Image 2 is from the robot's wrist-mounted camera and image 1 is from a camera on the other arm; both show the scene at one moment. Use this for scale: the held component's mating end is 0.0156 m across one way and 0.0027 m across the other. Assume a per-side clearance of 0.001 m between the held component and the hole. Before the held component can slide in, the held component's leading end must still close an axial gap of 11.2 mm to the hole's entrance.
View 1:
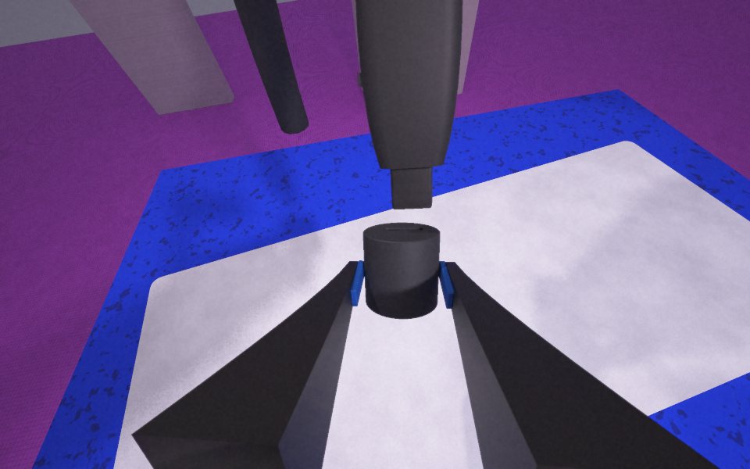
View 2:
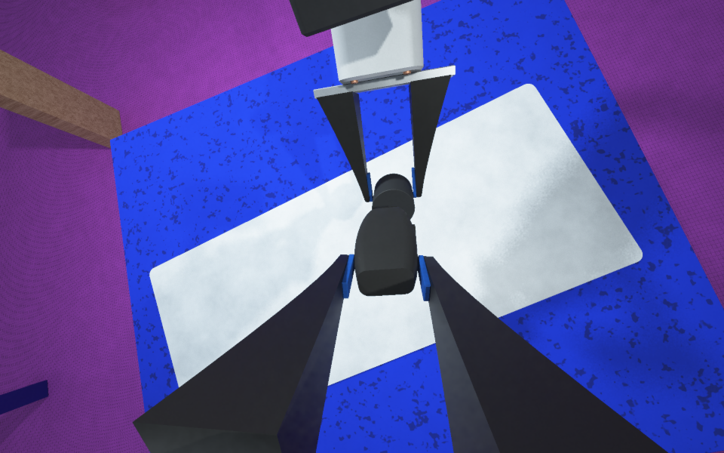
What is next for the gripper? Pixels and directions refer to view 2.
Swing the held component's tail end 9 degrees to the far side, pivoting on its tip. Move the held component 5 mm right and 10 mm to the far side. Then slide it straight in.
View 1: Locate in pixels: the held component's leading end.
(412, 207)
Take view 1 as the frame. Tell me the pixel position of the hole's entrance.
(403, 229)
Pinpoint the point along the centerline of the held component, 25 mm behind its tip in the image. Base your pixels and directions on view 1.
(410, 141)
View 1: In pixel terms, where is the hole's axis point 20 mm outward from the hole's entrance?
(403, 183)
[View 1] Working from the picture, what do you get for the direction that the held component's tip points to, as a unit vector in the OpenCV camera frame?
[0.08, 0.91, 0.41]
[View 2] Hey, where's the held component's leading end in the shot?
(386, 208)
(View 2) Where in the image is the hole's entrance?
(392, 212)
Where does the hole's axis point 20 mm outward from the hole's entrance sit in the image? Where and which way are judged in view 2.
(392, 226)
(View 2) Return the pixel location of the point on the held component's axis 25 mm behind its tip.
(386, 221)
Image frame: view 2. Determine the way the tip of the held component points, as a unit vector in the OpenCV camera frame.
[0.09, -0.39, 0.92]
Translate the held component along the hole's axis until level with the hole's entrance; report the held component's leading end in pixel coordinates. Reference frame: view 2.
(386, 201)
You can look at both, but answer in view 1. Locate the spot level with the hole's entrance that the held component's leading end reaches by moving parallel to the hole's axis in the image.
(411, 235)
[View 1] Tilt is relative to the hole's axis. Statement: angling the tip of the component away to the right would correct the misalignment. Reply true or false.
false
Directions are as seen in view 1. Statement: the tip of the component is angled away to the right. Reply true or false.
true
